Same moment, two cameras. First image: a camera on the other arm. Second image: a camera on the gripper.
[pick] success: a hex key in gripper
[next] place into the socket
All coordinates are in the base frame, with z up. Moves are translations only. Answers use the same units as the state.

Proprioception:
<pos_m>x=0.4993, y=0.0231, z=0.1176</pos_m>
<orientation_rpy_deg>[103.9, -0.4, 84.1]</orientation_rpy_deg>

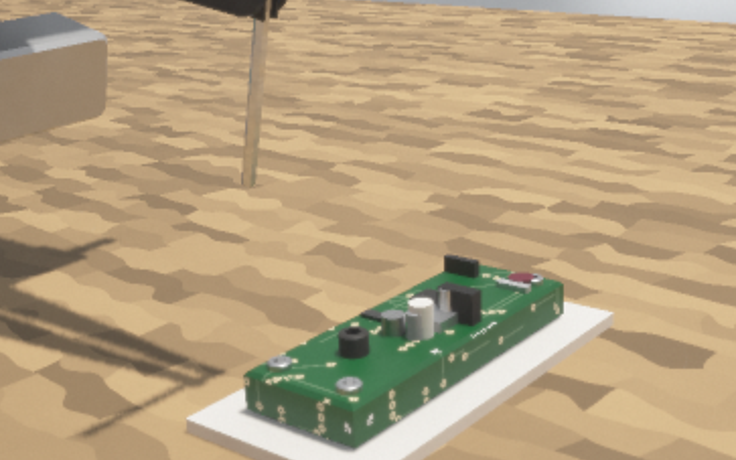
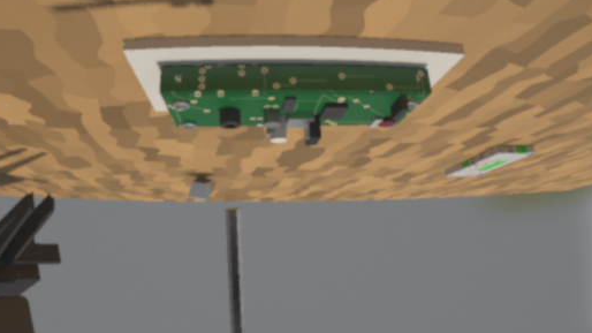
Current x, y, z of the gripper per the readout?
x=0.4993, y=0.0231, z=0.1176
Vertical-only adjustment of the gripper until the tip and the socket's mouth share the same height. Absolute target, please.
x=0.4993, y=0.0231, z=0.0894
